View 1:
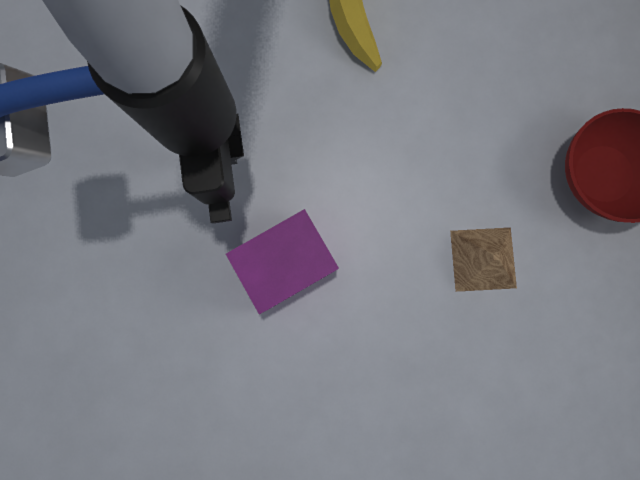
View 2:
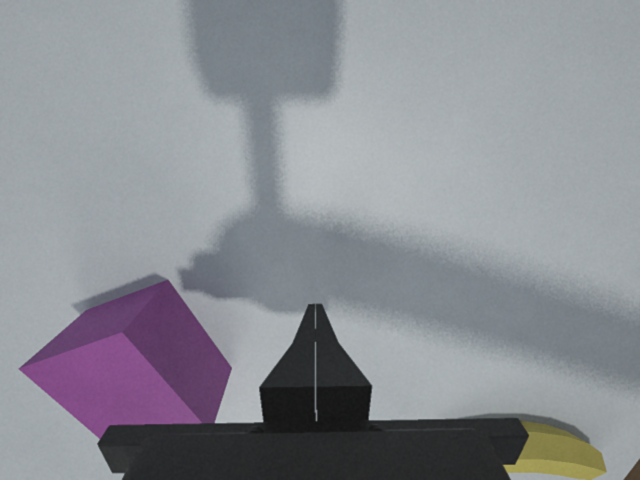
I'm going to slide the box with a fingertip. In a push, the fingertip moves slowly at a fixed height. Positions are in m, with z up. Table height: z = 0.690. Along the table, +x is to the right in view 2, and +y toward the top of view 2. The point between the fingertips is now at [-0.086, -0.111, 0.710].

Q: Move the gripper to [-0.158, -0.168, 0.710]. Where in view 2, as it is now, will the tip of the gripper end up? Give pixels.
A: [190, 395]

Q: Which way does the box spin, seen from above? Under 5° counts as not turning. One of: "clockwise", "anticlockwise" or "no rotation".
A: clockwise
